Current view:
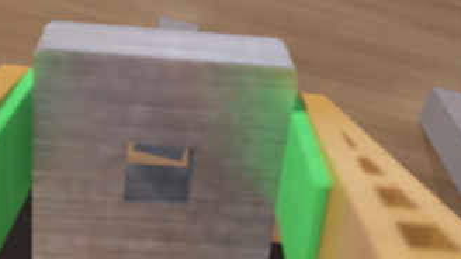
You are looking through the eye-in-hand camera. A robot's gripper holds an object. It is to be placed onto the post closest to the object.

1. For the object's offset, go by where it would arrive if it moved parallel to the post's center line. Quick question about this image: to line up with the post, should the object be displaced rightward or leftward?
It should be displaced rightward.
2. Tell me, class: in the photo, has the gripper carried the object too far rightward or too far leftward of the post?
It has carried it too far leftward.
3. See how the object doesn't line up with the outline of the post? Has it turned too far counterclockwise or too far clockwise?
counterclockwise
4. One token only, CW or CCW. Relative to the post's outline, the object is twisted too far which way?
CCW
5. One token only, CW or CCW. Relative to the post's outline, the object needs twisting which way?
CW
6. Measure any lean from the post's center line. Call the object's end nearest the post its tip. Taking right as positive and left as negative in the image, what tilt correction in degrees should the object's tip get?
3.4°
